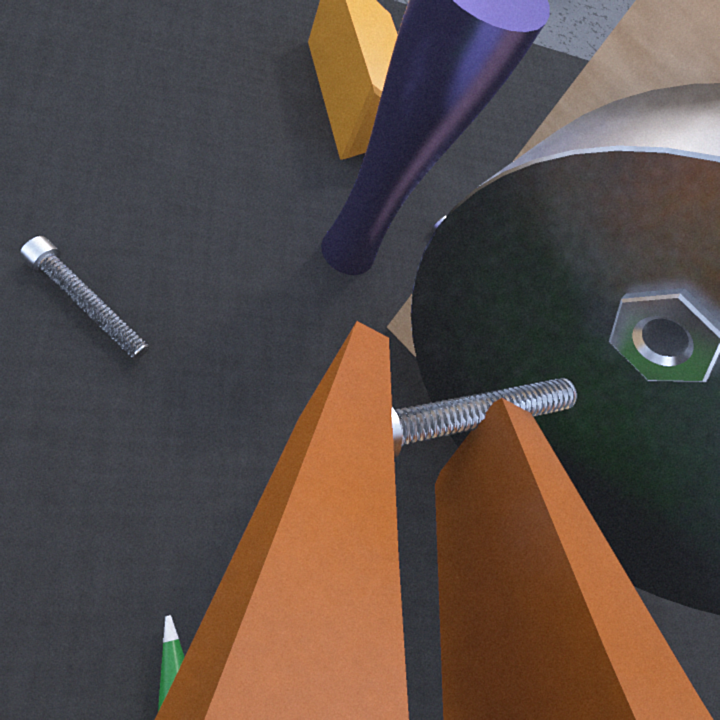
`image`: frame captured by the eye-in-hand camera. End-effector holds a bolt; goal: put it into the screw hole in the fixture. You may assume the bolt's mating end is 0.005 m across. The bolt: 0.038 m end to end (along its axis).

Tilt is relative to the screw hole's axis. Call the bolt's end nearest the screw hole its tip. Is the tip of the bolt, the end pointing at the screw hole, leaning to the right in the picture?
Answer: Yes
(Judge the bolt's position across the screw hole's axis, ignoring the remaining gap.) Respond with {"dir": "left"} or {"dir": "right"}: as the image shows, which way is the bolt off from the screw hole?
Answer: {"dir": "left"}
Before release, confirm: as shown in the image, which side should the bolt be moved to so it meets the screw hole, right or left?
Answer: Right
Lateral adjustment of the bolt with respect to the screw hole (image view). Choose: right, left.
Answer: Right
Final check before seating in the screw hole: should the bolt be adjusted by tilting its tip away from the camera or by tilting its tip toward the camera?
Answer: It should be adjusted by tilting its tip 11.7° toward the camera.
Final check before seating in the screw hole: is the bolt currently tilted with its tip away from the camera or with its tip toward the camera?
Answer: It is tilted with its tip 11.7° away from the camera.
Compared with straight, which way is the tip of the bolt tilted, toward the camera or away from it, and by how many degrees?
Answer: Away from the camera, 11.7°
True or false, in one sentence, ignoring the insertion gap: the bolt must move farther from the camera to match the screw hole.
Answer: False, it must not move farther from the camera.
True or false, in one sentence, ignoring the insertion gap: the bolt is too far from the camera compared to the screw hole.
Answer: True, it is too far from the camera.
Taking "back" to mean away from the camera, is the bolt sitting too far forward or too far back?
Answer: too far back
